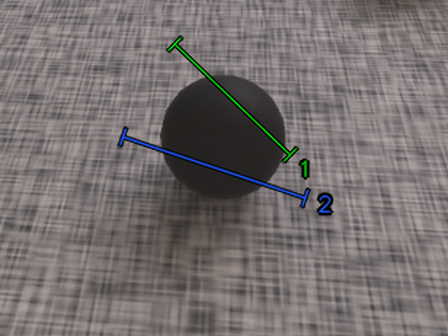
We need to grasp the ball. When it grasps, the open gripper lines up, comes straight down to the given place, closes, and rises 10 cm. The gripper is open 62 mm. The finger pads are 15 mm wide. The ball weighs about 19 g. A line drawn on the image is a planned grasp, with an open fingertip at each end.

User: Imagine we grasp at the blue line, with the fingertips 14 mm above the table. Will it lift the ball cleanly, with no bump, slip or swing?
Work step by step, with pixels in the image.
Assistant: Open fingertips: (123, 137) and (305, 197)
Way in: clear.
The fingers overlap it by 25 mm from their tips.
Width at the pads: 38 mm
Once gripped, the pads press on it head-on.
Weight: about 19 g
Center of mass: (222, 136), 9 mm horizontally from the middle of where it's gripped
The pads can hold that.
Answer: Yes
